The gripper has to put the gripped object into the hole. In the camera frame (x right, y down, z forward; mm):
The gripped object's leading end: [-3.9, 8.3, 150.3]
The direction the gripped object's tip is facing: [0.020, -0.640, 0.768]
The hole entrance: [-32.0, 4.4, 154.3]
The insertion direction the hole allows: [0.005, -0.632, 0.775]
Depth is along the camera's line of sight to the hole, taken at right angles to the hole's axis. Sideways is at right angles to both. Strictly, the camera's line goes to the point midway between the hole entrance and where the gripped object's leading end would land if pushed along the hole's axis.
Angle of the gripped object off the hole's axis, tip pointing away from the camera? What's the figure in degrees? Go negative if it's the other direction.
-1
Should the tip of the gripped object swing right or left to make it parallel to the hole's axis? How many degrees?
1° left
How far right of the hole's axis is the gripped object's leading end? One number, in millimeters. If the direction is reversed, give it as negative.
+27.8
